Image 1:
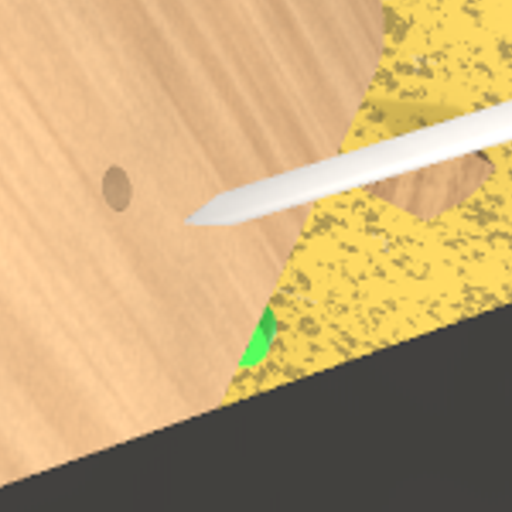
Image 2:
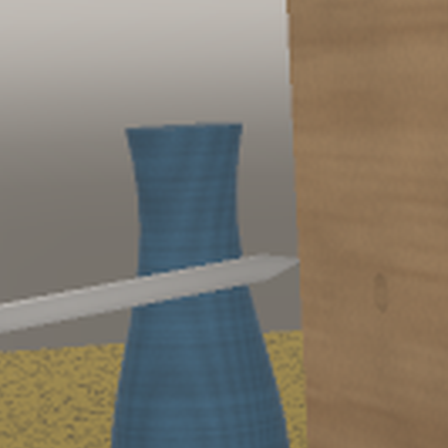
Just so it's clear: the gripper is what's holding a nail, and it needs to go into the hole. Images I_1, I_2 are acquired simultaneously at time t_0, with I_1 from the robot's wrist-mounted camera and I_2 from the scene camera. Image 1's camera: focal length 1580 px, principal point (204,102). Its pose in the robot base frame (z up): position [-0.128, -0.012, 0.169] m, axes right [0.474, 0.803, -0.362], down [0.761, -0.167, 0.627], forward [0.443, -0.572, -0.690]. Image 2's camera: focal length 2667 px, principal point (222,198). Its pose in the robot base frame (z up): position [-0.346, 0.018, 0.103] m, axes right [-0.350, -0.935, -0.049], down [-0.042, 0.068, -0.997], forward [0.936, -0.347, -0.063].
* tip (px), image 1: (186,221)
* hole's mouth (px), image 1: (117,188)
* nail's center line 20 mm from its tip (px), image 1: (367,165)
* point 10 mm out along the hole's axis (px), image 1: (198,174)
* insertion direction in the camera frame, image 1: [-0.80, 0.17, 0.57]
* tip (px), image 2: (299,260)
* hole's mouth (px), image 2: (380,292)
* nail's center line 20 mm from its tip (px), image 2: (145,290)
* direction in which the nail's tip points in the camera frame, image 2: [0.90, -0.16, 0.42]
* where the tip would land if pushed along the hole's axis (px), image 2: (372,254)
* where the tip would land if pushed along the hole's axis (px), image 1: (108,233)
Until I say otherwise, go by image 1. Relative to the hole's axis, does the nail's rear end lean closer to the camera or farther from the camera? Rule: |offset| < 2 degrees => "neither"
neither
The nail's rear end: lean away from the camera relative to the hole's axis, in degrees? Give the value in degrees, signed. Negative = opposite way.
1
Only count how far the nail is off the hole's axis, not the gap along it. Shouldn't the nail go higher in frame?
Yes
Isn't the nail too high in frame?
No
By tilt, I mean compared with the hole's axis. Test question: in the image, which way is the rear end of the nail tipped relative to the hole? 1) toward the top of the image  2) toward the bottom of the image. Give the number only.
1
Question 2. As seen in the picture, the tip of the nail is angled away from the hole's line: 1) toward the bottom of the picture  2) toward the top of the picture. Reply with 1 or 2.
1
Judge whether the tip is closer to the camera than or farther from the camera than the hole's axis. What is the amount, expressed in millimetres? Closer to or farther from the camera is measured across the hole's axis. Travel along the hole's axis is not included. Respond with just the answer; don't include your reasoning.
2.4 mm closer
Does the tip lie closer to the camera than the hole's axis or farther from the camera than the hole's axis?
closer
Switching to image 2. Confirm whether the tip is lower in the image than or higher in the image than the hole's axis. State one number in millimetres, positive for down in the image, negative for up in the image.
-4.6
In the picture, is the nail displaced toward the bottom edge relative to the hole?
No
